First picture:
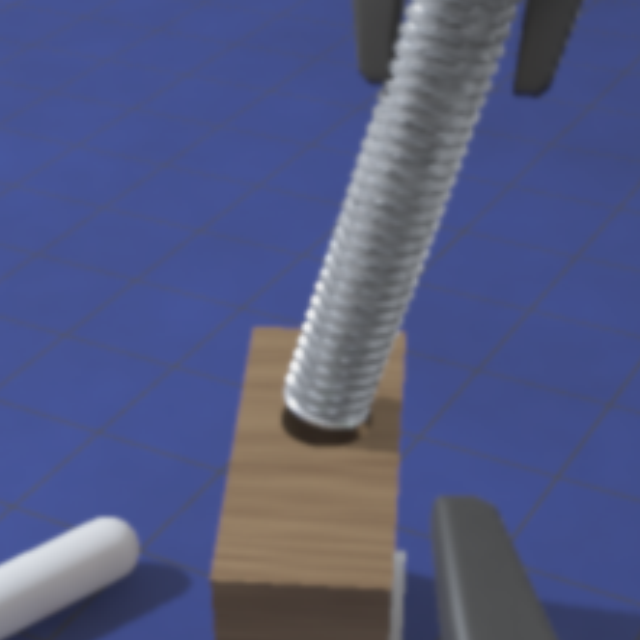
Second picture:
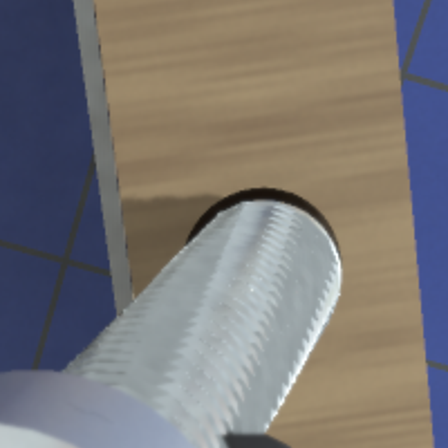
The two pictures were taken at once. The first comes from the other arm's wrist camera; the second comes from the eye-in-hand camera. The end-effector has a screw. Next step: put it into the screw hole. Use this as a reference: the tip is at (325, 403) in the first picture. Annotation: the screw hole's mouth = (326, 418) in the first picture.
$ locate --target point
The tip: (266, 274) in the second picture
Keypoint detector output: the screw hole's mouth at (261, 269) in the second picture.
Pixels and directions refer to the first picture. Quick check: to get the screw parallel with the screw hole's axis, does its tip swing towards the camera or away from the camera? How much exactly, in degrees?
Away, 2°
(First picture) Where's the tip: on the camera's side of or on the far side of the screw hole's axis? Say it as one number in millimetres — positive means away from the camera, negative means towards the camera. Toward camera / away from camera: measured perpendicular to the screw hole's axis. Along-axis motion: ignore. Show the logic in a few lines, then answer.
Tip at (325, 403), screw hole at (326, 418)
Gap along the axis ≈ 3.2 mm
Pushed straight in, it lands at (325, 417)
Its miss has a component of 0.8 px away from the camera
Scale that way ≈ 3.44 px/mm
Offset = 0.8 / 3.44 = 0.2 mm
Final answer: +0.2
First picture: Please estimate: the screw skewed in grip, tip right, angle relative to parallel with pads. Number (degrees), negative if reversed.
-15
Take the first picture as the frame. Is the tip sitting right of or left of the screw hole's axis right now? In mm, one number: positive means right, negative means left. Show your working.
Tip at (325, 403), screw hole at (326, 418)
Gap along the axis ≈ 3.2 mm
Pushed straight in, it lands at (325, 417)
Its miss has a component of 1.5 px left
Scale that way ≈ 5.52 px/mm
Offset = 1.5 / 5.52 = 0.3 mm
Final answer: -0.3
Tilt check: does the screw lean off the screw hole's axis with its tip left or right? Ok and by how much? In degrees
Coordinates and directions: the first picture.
Left, 15°
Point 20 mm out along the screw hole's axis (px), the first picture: (327, 326)
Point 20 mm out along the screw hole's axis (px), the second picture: (280, 296)
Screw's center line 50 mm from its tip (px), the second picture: (160, 415)
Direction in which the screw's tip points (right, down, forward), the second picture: [0.25, -0.36, 0.90]
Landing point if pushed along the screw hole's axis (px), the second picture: (264, 270)
